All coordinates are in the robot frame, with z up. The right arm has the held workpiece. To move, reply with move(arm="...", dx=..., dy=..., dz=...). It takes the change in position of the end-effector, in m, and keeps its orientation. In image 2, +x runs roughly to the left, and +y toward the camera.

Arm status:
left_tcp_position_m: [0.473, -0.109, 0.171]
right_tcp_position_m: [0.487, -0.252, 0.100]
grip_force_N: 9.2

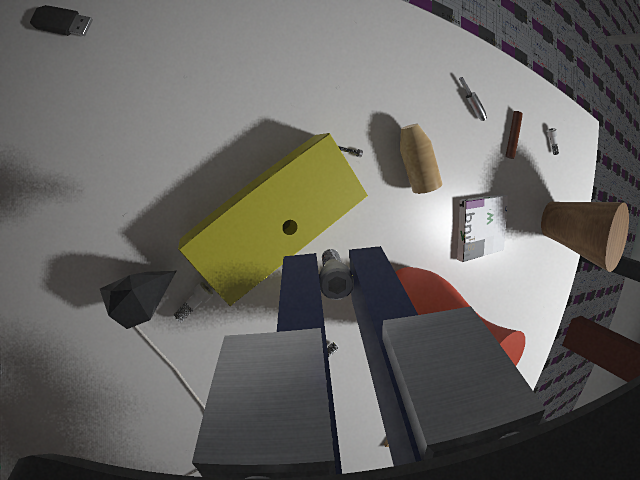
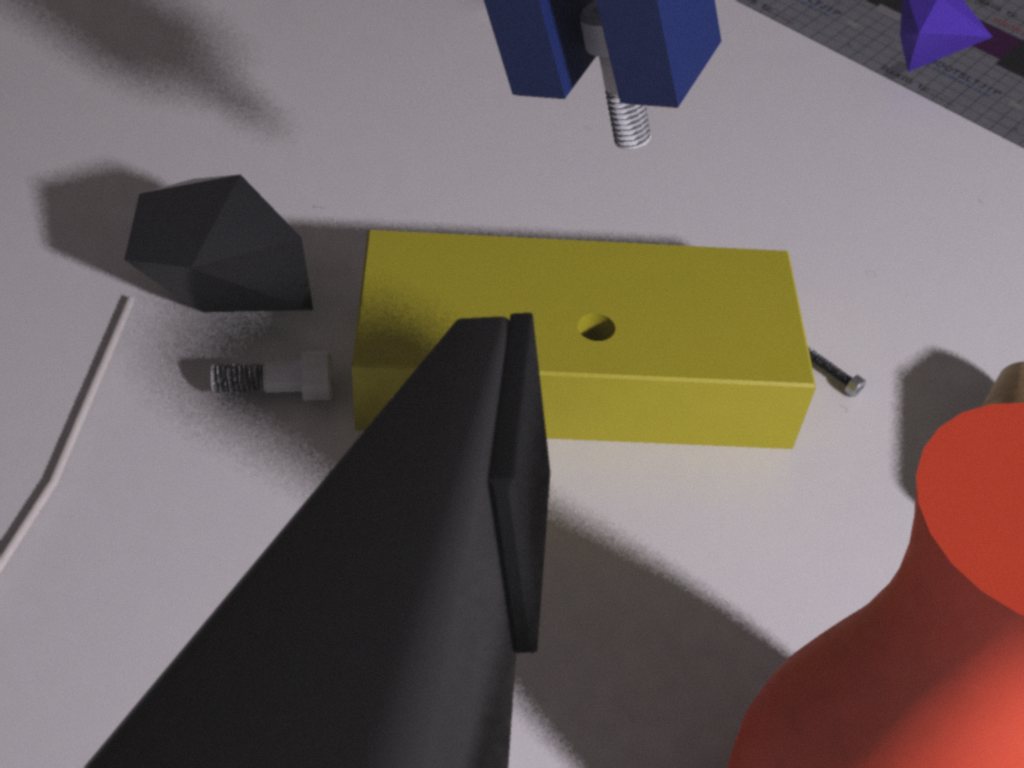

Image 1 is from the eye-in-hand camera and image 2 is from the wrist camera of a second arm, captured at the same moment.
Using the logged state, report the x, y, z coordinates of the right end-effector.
[0.487, -0.252, 0.100]
